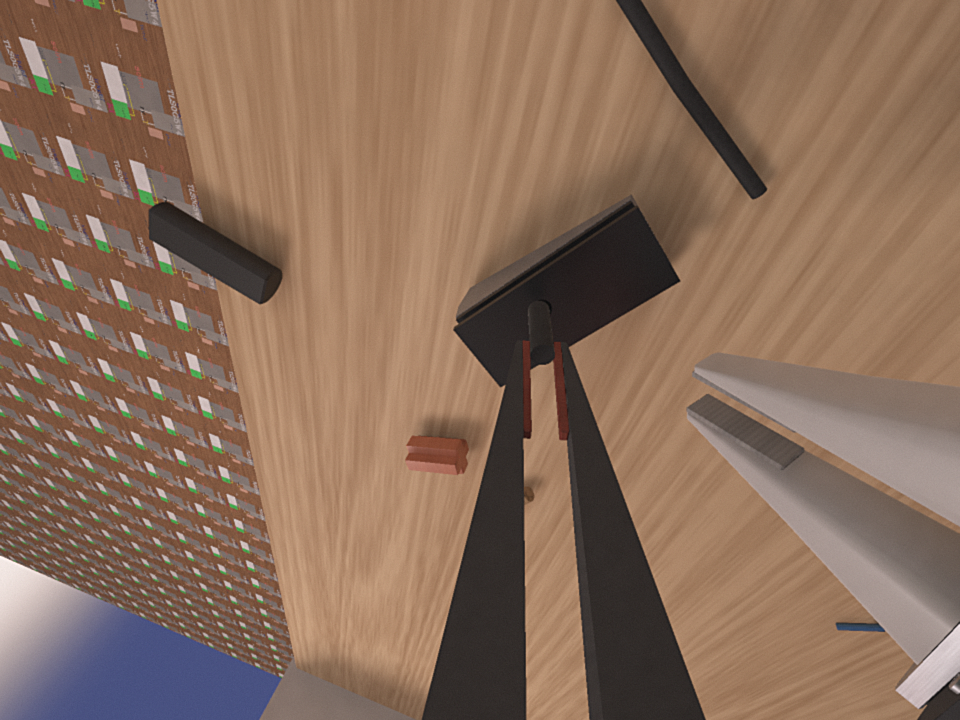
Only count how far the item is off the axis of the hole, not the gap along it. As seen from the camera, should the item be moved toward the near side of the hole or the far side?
far
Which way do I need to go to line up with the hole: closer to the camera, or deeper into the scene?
Deeper into the scene.
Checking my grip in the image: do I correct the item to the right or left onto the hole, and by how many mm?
Right, 1.3 mm
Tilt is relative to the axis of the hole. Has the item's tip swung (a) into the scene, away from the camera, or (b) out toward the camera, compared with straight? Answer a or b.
b
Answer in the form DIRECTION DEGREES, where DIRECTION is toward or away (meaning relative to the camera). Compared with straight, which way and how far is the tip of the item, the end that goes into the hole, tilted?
toward 6
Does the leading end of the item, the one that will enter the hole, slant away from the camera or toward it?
toward
